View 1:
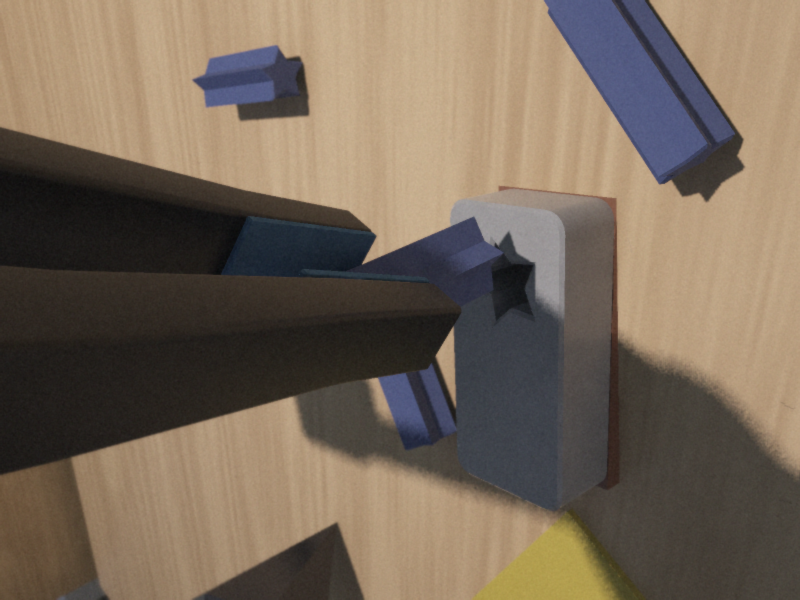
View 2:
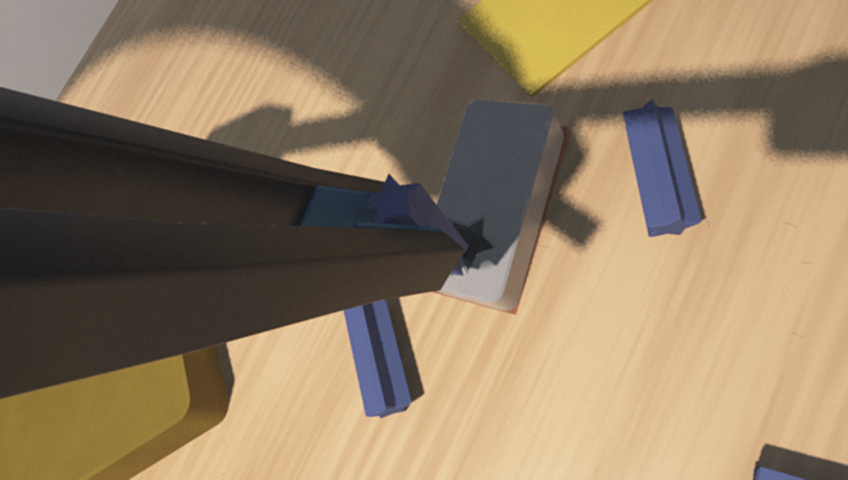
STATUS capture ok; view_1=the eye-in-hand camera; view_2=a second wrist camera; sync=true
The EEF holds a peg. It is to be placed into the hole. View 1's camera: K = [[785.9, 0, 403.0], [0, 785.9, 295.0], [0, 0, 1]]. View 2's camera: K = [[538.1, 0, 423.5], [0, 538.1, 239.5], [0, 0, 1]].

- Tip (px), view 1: (477, 253)
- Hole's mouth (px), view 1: (503, 285)
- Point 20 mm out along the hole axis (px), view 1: (446, 303)
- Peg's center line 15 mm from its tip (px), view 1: (430, 274)
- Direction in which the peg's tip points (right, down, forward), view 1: [0.74, -0.35, 0.57]
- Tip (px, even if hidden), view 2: (446, 260)
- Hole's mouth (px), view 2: (467, 241)
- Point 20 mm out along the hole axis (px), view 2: (446, 225)
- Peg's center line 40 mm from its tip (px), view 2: (401, 211)
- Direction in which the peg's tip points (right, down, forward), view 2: [0.37, 0.39, 0.84]
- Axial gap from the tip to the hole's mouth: 10.1 mm
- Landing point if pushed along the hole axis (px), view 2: (457, 267)
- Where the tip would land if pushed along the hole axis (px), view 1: (505, 245)
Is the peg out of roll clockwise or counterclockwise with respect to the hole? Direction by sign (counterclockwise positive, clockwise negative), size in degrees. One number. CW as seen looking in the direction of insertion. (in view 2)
-25.3
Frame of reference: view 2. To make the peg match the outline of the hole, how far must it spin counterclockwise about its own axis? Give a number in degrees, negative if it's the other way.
25.3
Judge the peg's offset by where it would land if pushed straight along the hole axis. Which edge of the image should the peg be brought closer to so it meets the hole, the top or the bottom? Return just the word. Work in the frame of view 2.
top
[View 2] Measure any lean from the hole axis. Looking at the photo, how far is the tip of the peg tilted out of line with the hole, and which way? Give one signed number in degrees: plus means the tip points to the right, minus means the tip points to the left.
-3.8°
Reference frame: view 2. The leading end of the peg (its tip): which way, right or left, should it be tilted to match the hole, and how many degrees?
Right, 3.8°
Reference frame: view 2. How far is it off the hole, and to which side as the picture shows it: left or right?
4.2 mm to the left
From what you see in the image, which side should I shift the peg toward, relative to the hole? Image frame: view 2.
The right
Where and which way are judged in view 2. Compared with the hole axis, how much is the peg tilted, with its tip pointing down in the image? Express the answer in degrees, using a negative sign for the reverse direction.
7.3
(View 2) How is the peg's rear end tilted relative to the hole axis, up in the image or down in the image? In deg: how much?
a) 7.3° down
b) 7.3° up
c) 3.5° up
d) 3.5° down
b
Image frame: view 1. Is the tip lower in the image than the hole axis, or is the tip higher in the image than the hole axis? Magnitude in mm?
Higher, 9.3 mm
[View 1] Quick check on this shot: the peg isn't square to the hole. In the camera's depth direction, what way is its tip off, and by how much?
Toward the camera, 4.2°
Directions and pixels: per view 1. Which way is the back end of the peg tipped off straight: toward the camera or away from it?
The back end is tipped away from the camera.
